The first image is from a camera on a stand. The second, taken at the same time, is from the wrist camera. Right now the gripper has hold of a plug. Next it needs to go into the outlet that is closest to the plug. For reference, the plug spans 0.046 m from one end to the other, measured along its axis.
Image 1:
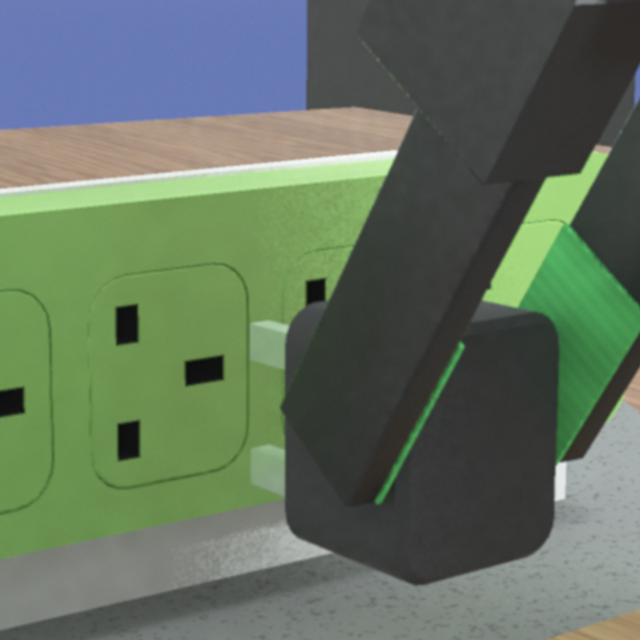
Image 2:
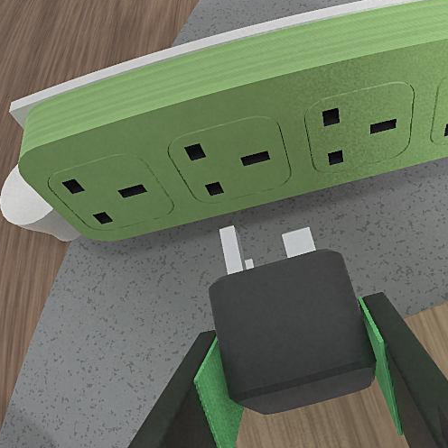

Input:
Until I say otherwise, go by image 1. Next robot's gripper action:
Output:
Move the plug 5 mm toward the bottom of the picture and 6 mm to the near side. Then guide it straight in.
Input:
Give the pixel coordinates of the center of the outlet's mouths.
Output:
(171, 376)
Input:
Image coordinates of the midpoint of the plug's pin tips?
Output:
(301, 393)
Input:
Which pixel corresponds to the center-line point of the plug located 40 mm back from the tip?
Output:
(459, 442)
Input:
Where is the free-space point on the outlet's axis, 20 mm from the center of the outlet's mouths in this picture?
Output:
(232, 397)
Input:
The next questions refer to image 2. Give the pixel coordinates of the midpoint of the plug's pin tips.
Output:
(270, 239)
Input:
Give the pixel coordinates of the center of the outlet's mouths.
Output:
(233, 164)
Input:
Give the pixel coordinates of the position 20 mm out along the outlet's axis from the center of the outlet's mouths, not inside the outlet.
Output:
(242, 216)
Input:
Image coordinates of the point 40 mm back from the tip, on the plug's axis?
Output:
(305, 373)
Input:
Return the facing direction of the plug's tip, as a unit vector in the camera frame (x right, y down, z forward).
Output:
[-0.25, -0.80, 0.55]
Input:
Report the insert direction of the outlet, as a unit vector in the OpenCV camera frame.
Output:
[-0.22, -0.81, 0.54]
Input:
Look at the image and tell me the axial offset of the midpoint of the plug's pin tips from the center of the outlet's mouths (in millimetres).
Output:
31 mm
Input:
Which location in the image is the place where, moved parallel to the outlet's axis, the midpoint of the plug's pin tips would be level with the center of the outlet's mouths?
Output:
(253, 155)
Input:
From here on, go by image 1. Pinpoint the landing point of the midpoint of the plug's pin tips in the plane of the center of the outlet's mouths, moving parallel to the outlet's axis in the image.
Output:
(203, 360)
